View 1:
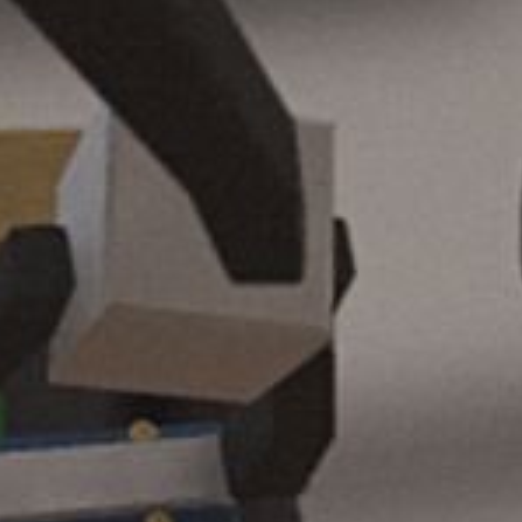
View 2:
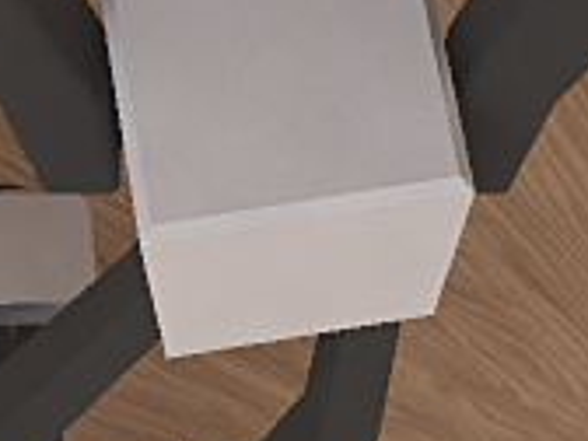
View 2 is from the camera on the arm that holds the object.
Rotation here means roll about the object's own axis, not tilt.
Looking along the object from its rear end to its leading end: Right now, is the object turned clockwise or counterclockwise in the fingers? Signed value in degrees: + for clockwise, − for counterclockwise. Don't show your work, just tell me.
-10

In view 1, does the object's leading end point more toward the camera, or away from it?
Toward

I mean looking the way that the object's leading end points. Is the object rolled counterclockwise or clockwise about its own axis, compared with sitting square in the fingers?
Counterclockwise
